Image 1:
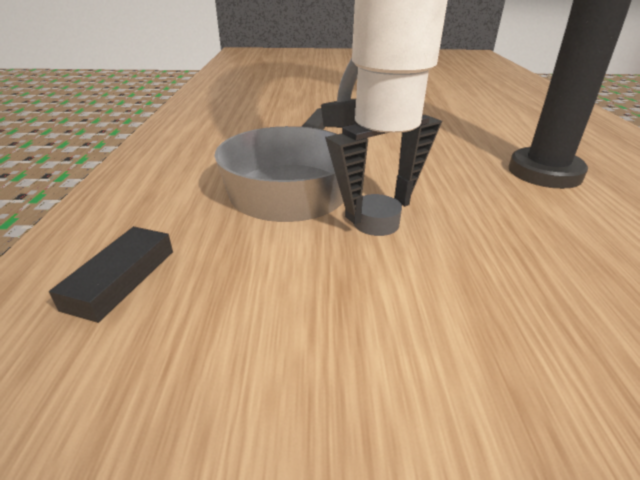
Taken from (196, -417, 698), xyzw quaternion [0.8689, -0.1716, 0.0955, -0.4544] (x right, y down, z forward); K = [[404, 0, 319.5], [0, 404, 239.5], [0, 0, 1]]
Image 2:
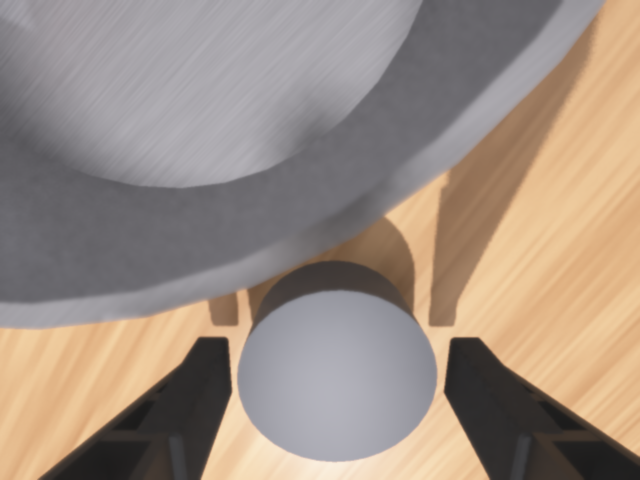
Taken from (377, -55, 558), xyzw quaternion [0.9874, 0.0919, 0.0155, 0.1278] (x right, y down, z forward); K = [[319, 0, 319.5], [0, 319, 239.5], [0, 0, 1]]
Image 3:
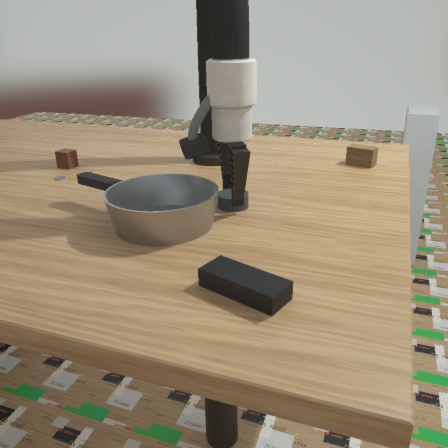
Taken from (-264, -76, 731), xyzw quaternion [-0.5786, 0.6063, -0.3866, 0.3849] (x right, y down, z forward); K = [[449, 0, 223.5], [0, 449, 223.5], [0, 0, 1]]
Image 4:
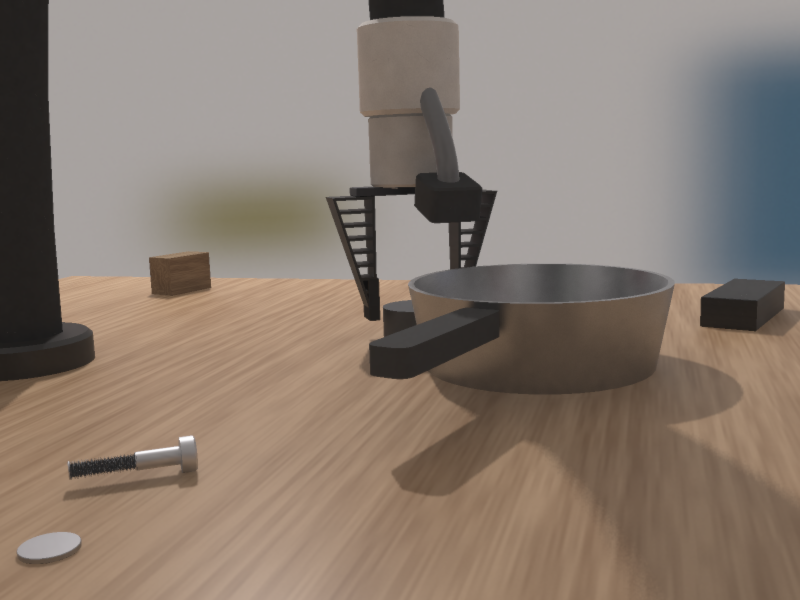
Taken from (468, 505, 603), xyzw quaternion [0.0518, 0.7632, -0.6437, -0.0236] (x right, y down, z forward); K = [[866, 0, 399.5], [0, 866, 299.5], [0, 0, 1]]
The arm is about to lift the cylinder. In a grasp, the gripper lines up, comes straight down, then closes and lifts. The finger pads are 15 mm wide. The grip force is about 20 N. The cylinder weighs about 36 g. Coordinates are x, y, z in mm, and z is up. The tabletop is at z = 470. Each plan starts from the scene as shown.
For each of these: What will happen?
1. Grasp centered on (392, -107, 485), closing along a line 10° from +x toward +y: It's held firmly, and lifts cleanly.
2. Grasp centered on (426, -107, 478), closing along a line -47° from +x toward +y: A finger hits the cylinder on the way in.
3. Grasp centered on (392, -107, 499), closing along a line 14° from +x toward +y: The fingers miss it, and close on air.
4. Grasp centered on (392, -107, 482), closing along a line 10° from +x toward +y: It's held firmly, and lifts cleanly.
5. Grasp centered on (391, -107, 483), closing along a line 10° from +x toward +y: It's held firmly, and lifts cleanly.
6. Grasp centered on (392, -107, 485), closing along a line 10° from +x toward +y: It's held firmly, and lifts cleanly.
